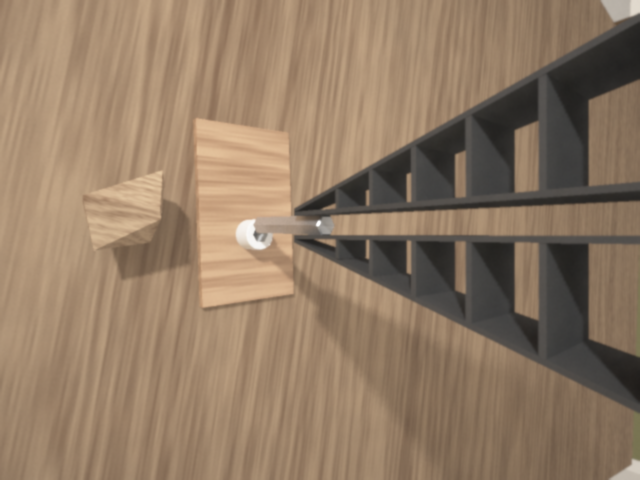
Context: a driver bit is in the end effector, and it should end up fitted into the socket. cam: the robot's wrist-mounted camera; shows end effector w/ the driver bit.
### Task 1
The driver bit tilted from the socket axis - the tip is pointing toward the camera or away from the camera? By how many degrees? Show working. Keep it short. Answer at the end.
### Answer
If it were straight, the driver bit would be seen about 32° from end-on
It's seen about 28° from end-on
Its back end leans 32 - 28 = 4° toward the camera, so its tip points away from the camera
Answer: Away, 4 degrees
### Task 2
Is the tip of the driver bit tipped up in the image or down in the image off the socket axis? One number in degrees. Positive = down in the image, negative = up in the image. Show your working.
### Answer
Tip at (260, 224)
50 mm back along its center line: (320, 225)
If it were straight, that would be at (326, 221)
The difference has a component of 3.8 px down in the image
At about 2.51 px/mm, that's 3.8 / 2.51 = 1.5 mm
Its back end leans asin(1.5 / 50) = 2° that way, so its tip points up in the image
Answer: -2
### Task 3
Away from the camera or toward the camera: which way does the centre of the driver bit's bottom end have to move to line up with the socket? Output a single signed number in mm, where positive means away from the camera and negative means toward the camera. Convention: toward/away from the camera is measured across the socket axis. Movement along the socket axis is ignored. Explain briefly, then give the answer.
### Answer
Tip at (260, 224), socket at (260, 234)
Gap along the axis ≈ 6.8 mm
Pushed straight in, it lands at (253, 225)
Its miss has a component of 6.7 px toward the camera
Scale that way ≈ 1.68 px/mm
Offset = 6.7 / 1.68 = 4.0 mm
Answer: 4.0
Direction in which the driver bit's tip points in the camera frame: [-0.58, -0.02, 0.81]
